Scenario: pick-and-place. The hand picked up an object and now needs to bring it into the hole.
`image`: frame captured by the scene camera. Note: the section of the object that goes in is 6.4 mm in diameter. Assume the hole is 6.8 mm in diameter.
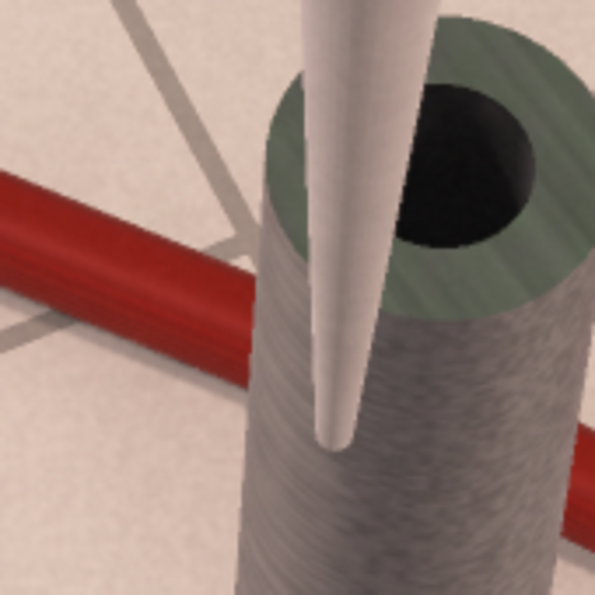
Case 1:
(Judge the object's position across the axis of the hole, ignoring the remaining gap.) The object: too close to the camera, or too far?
Too close
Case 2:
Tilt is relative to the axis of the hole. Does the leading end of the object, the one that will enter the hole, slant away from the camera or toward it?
away
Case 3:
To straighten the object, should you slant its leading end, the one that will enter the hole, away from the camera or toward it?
toward
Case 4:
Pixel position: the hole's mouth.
(440, 165)
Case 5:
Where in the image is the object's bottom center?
(334, 434)
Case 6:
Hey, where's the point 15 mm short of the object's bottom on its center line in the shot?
(350, 234)
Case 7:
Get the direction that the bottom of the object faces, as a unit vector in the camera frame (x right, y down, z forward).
[-0.04, 0.52, 0.85]
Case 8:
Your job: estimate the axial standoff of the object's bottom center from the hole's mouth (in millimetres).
1
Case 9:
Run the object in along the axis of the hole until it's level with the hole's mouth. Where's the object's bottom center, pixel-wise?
(332, 453)
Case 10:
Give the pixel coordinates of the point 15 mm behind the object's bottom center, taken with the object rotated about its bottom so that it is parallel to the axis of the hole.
(354, 221)
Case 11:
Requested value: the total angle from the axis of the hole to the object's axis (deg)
2
